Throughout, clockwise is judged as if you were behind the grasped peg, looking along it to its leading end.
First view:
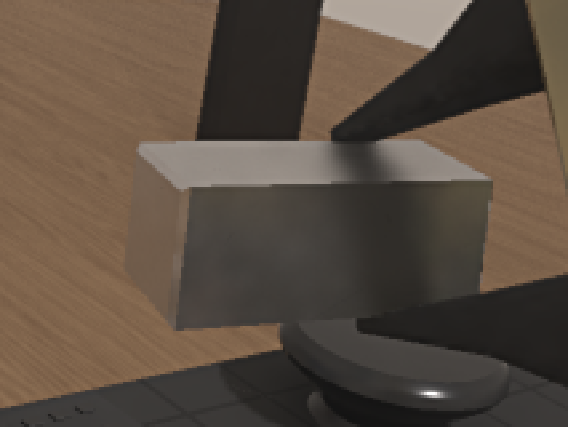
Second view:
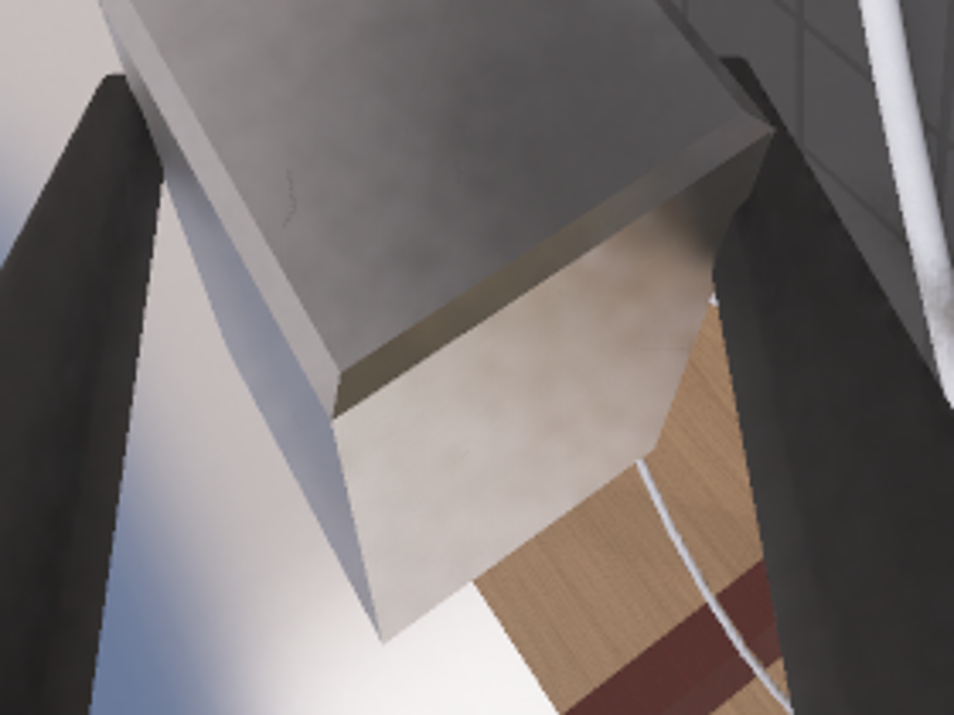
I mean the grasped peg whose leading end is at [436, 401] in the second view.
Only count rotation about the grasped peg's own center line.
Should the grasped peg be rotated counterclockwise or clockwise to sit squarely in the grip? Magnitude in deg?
30.7° clockwise
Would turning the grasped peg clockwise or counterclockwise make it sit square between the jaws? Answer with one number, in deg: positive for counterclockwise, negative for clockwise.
-30.7
